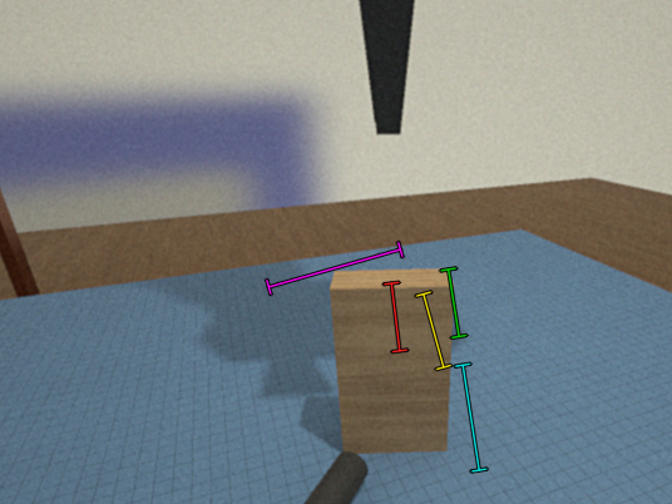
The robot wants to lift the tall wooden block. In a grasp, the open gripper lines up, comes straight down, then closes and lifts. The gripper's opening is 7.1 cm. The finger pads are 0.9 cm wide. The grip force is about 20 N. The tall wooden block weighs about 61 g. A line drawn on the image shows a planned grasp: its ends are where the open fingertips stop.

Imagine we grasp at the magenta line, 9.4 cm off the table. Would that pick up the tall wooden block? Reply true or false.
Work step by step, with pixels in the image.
Open fingertips: (268, 287) and (400, 249)
Way in: clear.
Between the pads: nothing. They close 0.3 cm short of it.
Answer: false
